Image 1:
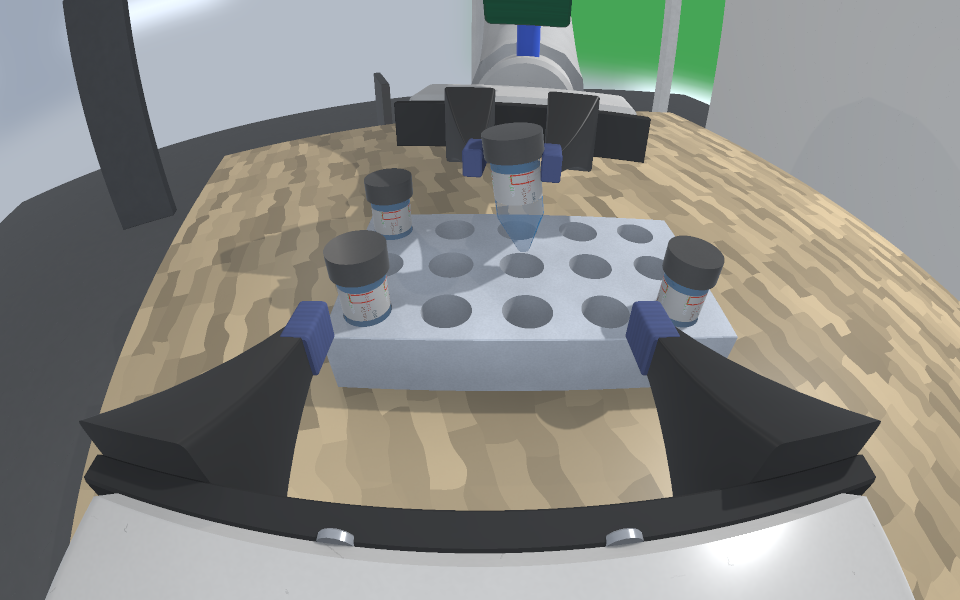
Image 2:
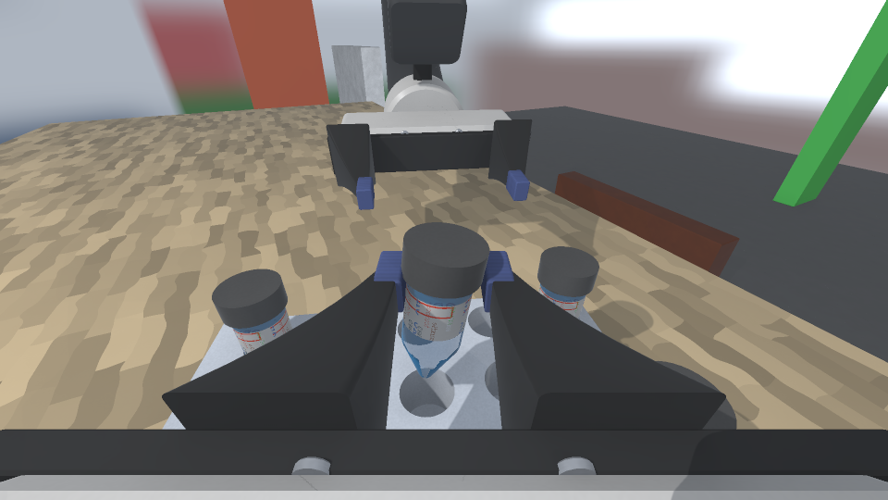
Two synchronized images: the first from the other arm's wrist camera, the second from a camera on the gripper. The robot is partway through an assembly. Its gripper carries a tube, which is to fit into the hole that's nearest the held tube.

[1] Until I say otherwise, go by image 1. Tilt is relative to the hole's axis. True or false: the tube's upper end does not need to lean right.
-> false

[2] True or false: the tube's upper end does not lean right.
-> true

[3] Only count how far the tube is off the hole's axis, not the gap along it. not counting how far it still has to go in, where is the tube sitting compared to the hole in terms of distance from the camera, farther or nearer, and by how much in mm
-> nearer, 1 mm

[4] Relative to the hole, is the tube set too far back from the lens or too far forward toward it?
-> Too far forward toward the lens, 1 mm.
